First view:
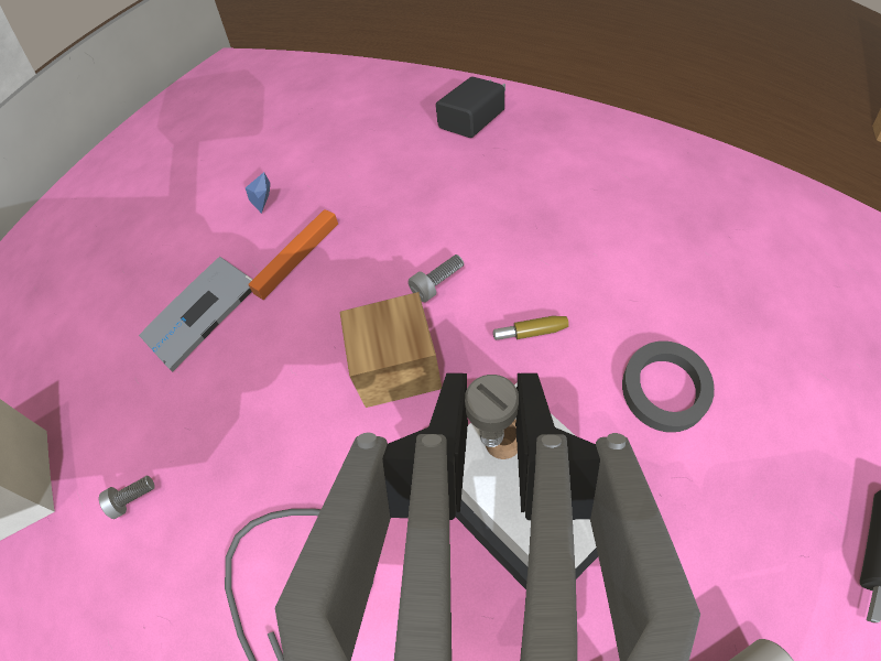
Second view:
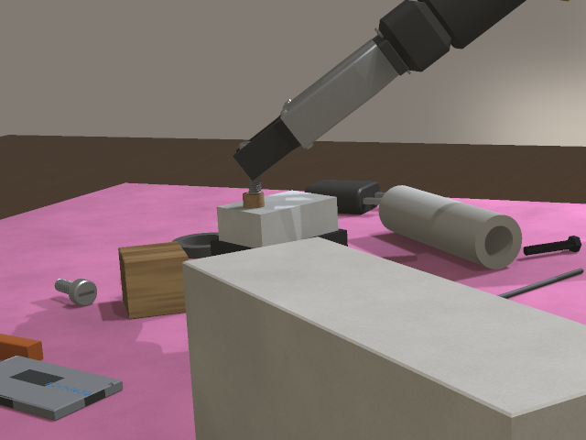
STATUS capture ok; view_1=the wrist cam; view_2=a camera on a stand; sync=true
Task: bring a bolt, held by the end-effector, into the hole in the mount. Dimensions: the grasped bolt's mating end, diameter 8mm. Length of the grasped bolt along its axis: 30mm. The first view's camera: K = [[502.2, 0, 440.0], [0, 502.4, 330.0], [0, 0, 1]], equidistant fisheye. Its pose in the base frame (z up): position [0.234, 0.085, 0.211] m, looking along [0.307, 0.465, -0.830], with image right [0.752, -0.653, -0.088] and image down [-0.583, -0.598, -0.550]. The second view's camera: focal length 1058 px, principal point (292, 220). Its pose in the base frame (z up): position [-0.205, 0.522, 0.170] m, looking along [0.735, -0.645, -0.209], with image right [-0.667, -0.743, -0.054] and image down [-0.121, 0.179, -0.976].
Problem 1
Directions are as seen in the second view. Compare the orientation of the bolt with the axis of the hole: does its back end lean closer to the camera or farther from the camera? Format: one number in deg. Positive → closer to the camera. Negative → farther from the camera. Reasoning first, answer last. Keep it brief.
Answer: If it were straight, the bolt would be seen about 80° from end-on
It's seen about 80° from end-on
Its back end leans 80 - 80 = 0°
Final answer: 0
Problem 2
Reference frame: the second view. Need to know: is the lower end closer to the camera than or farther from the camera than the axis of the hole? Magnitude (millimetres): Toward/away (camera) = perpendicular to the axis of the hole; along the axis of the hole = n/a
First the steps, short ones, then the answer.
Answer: The second view: lower end at (255, 192), hole at (253, 193)
The first view: lower end at (491, 436), hole at (504, 433)
Let g be the gap along the axis, d the offset away from the second view's camera, and s the offset to the right in the second view
s ≈ 1.3 mm
In the second view it looks 0.3 mm out along the axis: 0.98 g + 0.18 d = 0.3
In the first view it looks -4.0 mm across the axis (right is positive): 0.99 d + 0.15 s = -4.0
Solving: g = 1.1 mm, d = -4.2 mm
Final answer: closer, 4.2 mm
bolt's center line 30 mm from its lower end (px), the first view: (491, 397)
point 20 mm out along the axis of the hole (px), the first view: (505, 408)
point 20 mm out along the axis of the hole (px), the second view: (251, 160)
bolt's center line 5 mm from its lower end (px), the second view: (254, 184)
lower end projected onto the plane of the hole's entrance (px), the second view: (255, 194)
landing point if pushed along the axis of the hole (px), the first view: (491, 437)
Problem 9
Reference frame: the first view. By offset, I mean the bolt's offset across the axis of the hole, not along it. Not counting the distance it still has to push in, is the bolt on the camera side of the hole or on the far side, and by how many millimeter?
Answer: On the camera side, 1.8 mm.
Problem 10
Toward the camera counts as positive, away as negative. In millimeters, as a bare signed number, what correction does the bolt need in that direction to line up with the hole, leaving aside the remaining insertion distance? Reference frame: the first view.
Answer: -1.8
